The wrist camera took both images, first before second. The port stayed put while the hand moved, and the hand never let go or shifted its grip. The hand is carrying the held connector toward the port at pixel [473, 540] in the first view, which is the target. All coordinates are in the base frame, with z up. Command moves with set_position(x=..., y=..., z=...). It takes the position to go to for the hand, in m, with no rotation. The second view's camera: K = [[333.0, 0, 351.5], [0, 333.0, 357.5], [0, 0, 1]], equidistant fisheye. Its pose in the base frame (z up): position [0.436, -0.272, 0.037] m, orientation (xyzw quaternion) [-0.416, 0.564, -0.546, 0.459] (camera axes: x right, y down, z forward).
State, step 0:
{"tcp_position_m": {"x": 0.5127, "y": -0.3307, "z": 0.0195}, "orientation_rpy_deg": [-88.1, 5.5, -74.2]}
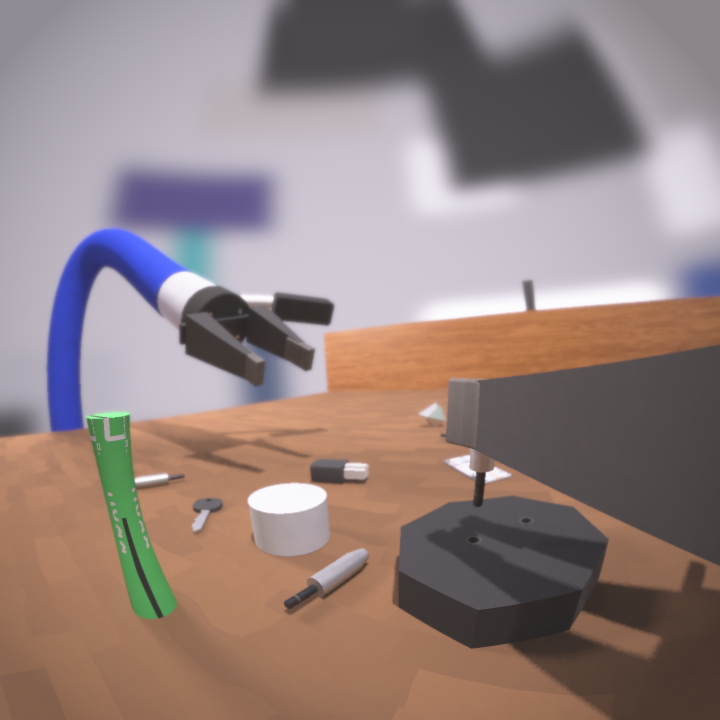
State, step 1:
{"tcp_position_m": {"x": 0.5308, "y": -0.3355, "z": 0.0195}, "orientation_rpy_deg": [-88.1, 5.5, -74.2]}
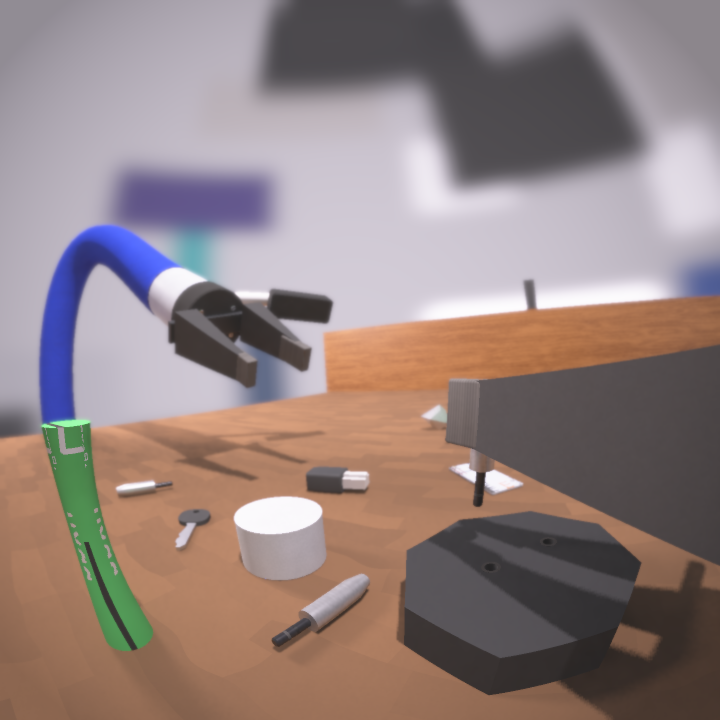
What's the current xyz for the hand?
{"x": 0.5308, "y": -0.3355, "z": 0.0195}

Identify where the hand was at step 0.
{"x": 0.5127, "y": -0.3307, "z": 0.0195}

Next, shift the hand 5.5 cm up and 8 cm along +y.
set_position(x=0.5308, y=-0.2555, z=0.0745)
